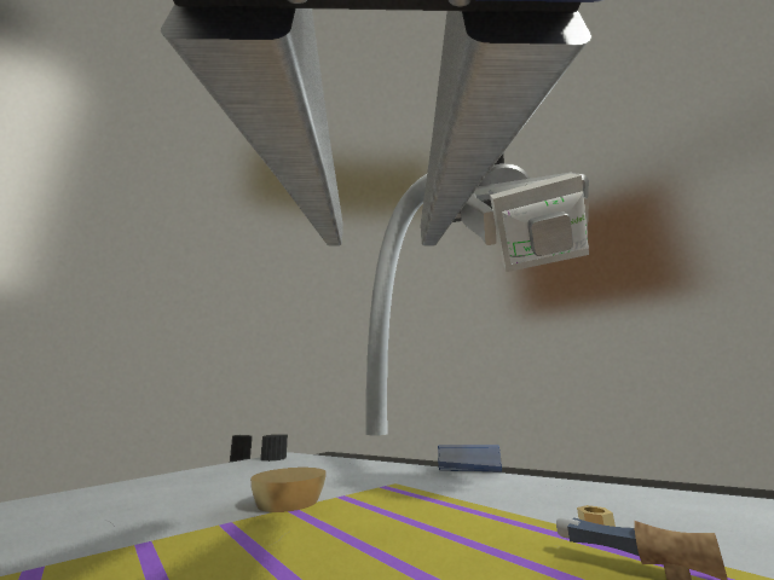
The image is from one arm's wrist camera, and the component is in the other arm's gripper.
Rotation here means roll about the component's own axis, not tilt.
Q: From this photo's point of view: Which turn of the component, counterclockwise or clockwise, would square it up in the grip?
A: Clockwise

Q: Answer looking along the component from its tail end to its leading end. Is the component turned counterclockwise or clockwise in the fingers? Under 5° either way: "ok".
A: Clockwise

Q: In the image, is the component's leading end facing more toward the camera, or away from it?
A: Toward

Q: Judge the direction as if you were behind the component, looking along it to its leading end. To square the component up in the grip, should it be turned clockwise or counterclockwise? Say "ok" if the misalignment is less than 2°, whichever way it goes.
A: Counterclockwise

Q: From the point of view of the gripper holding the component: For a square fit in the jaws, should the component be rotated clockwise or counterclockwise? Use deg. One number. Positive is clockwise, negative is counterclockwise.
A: -7
